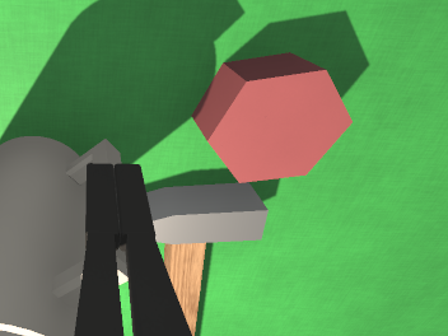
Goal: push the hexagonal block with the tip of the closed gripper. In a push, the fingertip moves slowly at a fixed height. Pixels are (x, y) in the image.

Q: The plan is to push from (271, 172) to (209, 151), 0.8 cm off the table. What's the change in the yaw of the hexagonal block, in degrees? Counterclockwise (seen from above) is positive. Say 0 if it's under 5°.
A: -21
